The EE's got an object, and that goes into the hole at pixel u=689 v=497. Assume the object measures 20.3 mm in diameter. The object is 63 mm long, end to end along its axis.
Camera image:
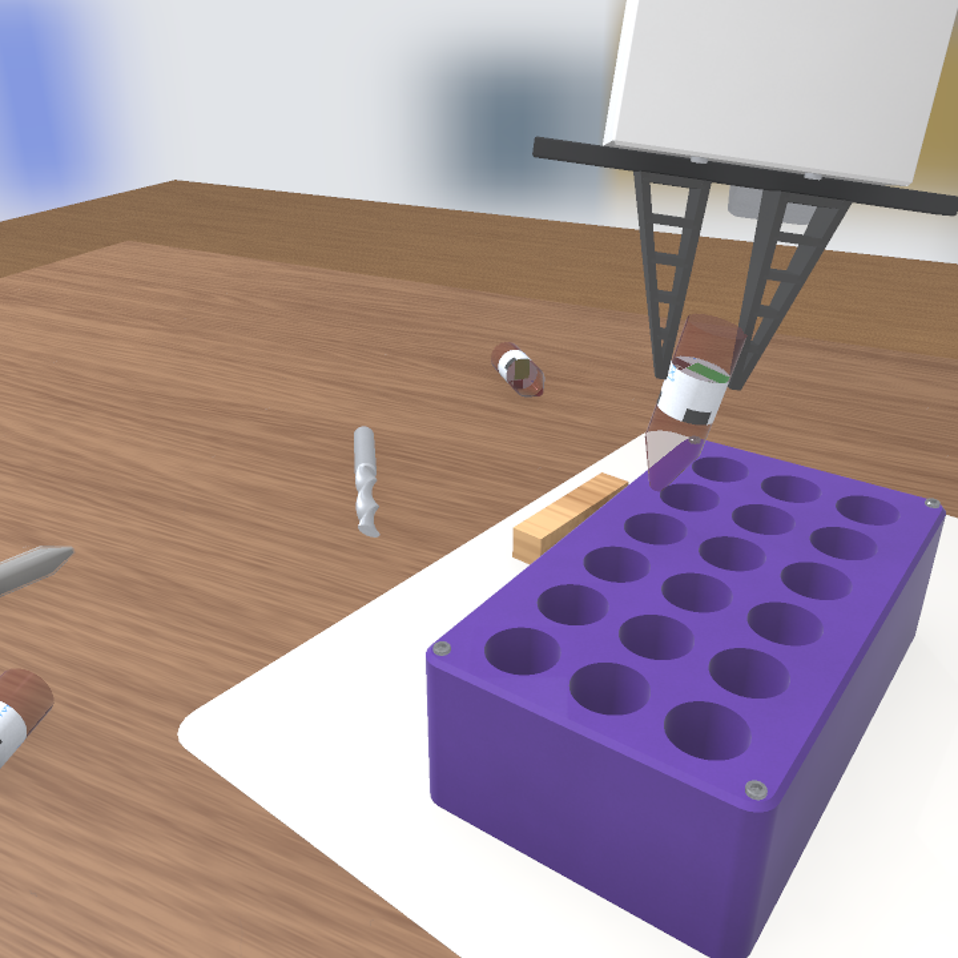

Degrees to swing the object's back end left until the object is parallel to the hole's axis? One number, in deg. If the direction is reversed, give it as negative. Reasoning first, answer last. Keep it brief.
Tip at (656, 487)
50 mm back along its center line: (703, 362)
If it were straight, that would be at (668, 356)
The difference has a component of 35.2 px right
At about 3.04 px/mm, that's 35.2 / 3.04 = 11.6 mm
Its back end leans asin(11.6 / 50) = 13° that way, so its tip points left
Answer: +13
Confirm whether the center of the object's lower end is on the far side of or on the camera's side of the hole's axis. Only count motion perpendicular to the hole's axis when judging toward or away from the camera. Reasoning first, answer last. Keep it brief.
Tip at (656, 487), hole at (689, 497)
Gap along the axis ≈ 8.9 mm
Pushed straight in, it lands at (654, 509)
Its miss has a component of 15.8 px towards the camera
Scale that way ≈ 1.28 px/mm
Offset = 15.8 / 1.28 = 12.3 mm
Answer: Camera's side
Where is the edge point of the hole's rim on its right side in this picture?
(720, 500)
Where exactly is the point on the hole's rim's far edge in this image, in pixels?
(690, 483)
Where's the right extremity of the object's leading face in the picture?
(663, 489)
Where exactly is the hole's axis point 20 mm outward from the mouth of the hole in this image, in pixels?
(695, 448)
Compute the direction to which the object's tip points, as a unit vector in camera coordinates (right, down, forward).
[-0.23, 0.84, 0.48]
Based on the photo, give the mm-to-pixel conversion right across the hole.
2.7
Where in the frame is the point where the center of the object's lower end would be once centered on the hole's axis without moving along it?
(692, 475)
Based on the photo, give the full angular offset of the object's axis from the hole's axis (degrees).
13
